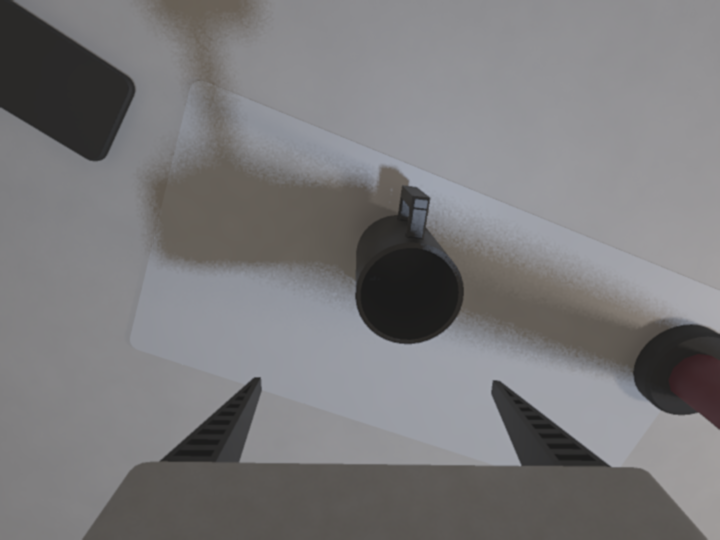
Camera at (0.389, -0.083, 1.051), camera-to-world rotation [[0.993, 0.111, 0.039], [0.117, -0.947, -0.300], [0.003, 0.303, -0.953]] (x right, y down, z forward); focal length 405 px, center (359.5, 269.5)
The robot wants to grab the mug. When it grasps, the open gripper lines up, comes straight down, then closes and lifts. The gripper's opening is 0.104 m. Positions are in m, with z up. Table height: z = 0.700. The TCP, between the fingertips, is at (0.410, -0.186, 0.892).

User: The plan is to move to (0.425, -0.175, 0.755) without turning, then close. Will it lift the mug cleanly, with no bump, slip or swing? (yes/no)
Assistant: yes
